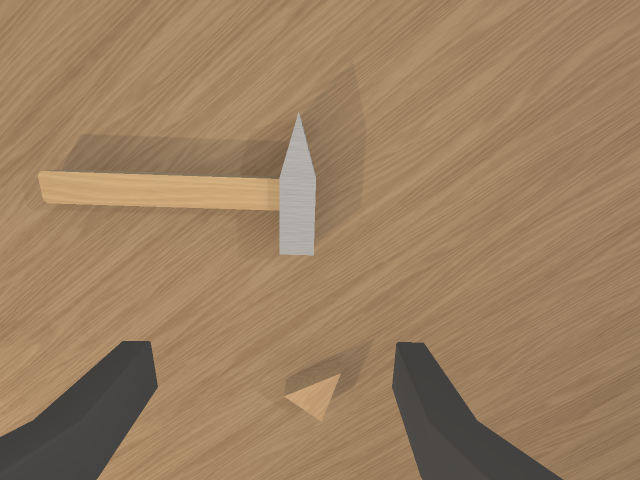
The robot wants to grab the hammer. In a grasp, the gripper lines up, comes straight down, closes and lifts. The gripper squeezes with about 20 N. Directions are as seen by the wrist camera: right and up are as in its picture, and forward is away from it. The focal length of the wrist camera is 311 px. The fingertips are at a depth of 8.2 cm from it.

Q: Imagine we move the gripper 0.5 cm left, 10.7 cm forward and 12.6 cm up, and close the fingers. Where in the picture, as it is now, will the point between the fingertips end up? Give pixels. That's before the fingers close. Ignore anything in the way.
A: [293, 87]

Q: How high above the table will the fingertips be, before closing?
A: 0.8 cm

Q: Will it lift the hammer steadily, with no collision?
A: No

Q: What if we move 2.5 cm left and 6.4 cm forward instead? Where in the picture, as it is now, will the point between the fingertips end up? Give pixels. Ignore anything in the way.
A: [242, 310]

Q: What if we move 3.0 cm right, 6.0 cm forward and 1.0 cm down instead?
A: [359, 333]

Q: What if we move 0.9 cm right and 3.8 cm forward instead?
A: [311, 325]

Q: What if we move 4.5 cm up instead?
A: [275, 195]

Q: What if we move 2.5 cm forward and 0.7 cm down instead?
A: [285, 356]

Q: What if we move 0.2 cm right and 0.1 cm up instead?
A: [283, 361]

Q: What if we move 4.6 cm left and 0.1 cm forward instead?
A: [101, 364]

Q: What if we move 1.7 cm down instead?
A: [274, 431]
